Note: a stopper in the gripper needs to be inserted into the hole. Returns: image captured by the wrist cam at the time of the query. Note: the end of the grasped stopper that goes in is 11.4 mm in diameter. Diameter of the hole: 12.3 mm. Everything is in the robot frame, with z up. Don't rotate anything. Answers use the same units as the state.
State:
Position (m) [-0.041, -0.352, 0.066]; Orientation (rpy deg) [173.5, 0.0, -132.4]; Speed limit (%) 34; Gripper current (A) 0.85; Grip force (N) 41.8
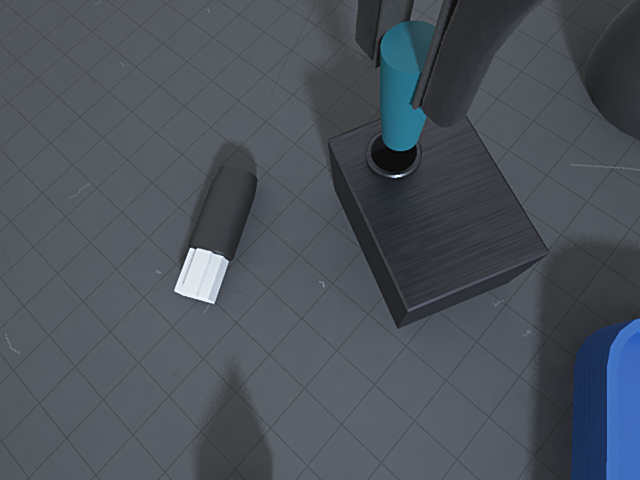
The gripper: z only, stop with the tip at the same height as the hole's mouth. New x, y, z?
[-0.041, -0.352, 0.058]
